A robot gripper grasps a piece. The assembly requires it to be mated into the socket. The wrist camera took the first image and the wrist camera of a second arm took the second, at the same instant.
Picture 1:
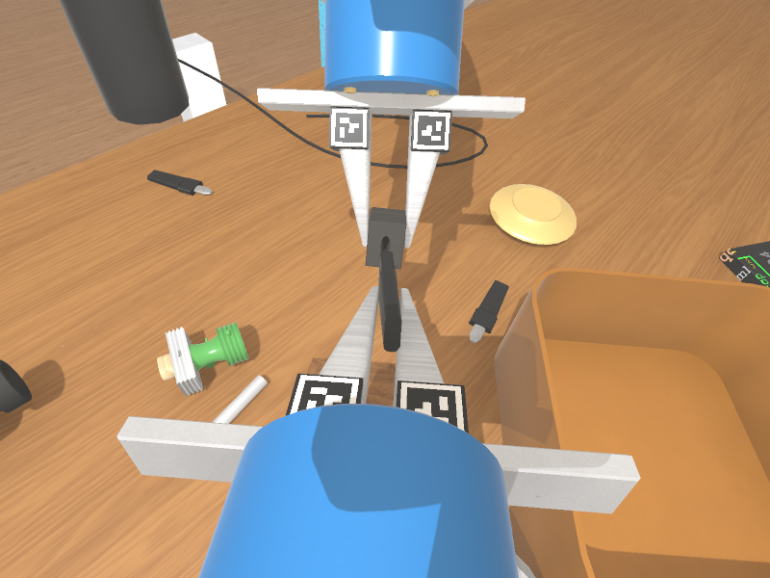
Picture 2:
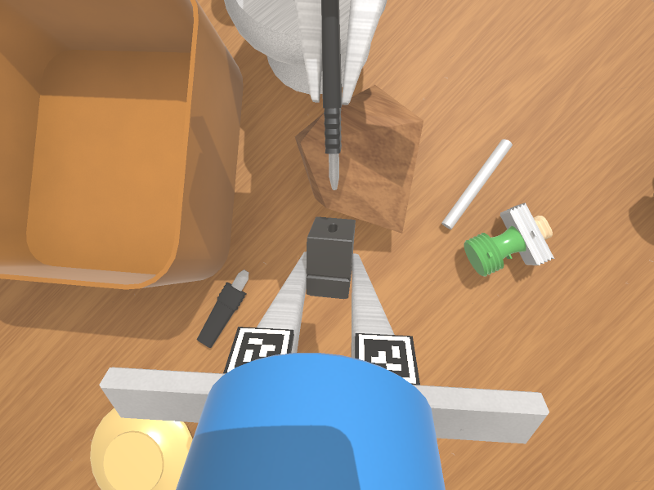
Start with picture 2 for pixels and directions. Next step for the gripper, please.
Swing the piece's rear end 4 deg right, pivoting on its tip. Twist it 3 deg clockwise, as seen from its rear end. Then slide it straight in.
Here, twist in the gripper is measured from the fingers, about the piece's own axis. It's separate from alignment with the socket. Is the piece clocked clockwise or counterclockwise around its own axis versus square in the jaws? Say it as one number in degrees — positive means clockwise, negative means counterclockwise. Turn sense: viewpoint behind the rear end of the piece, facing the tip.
0
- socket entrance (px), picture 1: (385, 245)
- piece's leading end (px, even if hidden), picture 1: (384, 258)
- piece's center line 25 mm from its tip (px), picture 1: (387, 284)
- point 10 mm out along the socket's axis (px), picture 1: (384, 253)
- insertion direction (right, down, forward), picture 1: [0.03, -0.42, 0.91]
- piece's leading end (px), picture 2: (334, 188)
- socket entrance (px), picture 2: (332, 227)
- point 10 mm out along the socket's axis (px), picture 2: (334, 202)
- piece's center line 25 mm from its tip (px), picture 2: (332, 114)
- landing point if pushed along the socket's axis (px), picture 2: (332, 227)
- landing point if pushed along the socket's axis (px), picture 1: (385, 245)
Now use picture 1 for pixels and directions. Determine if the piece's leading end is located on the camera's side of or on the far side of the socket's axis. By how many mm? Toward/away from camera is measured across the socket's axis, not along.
0.0 mm
